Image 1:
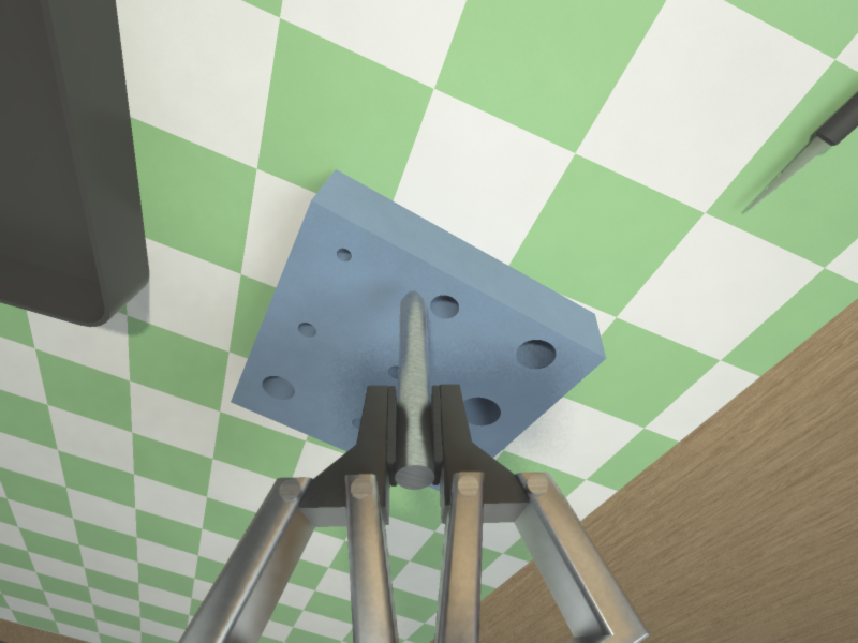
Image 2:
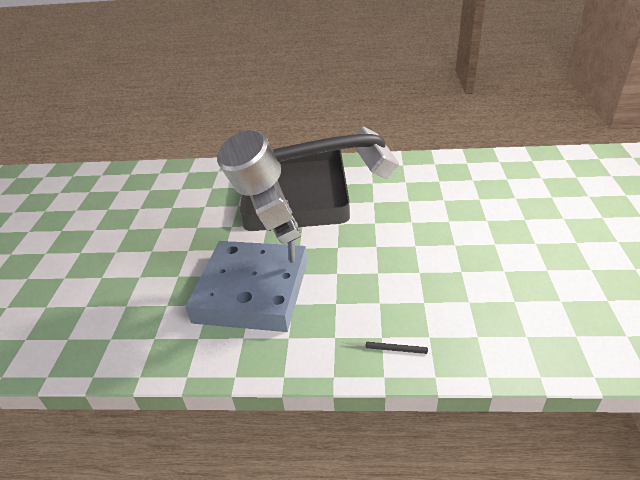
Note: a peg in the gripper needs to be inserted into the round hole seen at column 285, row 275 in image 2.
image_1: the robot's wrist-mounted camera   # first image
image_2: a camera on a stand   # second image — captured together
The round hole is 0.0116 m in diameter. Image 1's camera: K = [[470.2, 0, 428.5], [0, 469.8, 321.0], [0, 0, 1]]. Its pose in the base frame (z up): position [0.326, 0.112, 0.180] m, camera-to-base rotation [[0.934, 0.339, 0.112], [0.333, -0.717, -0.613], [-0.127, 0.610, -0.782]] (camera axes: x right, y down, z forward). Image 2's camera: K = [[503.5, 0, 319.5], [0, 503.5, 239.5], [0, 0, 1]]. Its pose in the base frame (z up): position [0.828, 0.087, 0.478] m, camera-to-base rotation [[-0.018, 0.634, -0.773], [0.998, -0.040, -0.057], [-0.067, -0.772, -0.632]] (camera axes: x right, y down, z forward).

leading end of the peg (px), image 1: [412, 296]
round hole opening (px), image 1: [444, 307]
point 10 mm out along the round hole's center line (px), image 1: [441, 322]
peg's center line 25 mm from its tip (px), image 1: [413, 339]
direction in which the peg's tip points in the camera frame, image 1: [-0.03, -0.58, 0.81]
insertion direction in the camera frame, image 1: [0.13, -0.61, 0.78]
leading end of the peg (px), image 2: [291, 261]
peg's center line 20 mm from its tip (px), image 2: [291, 251]
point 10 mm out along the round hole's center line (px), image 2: [285, 270]
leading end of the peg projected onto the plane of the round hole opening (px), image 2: [292, 268]
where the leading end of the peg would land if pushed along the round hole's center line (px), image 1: [417, 279]
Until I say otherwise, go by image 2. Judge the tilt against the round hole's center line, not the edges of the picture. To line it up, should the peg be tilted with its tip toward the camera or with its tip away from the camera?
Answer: Tilt it 9° with its tip toward the camera.
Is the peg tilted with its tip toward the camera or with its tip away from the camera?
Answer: It's tilted 9° with its tip away from the camera.
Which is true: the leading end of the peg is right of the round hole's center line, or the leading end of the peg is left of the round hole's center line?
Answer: right
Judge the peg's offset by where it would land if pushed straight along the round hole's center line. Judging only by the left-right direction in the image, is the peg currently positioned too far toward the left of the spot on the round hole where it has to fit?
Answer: No
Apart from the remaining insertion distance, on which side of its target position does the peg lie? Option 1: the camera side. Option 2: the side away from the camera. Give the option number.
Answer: 2
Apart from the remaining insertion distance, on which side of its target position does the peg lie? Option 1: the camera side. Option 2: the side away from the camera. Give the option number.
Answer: 2
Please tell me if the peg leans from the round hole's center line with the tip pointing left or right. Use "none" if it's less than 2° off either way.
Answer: left
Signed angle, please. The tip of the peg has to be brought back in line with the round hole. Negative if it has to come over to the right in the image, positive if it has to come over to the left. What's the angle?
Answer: -4°
